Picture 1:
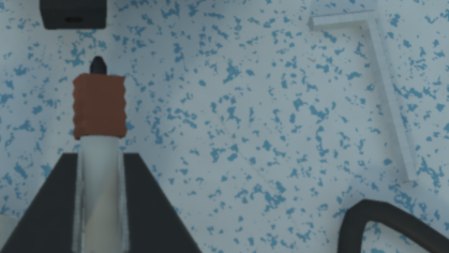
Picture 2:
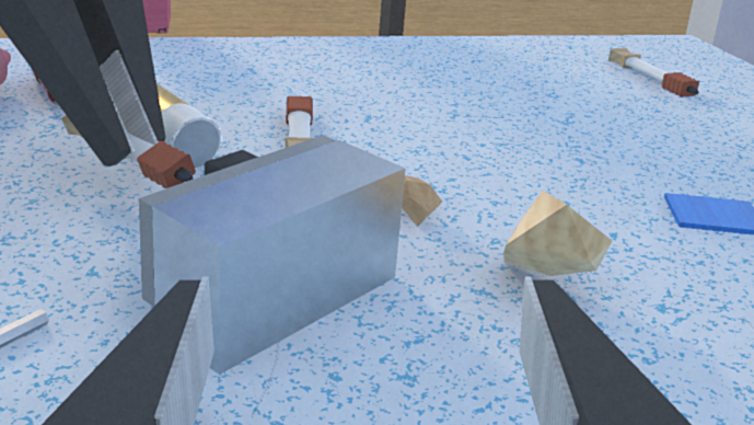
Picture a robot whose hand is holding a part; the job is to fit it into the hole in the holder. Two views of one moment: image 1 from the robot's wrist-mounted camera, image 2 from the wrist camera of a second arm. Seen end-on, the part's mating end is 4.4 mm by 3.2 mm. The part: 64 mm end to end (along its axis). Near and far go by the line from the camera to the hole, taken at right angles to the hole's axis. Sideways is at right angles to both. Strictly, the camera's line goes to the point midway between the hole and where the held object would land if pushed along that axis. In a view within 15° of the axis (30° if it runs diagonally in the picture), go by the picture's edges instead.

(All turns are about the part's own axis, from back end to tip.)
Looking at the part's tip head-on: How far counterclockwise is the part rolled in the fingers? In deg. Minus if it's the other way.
20
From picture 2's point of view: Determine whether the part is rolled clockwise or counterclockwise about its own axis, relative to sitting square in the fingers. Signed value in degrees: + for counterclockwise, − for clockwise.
20
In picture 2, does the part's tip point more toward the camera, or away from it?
Toward
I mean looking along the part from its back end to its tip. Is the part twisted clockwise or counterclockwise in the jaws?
Clockwise
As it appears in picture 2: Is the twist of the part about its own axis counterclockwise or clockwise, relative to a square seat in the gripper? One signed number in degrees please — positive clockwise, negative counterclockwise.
-20
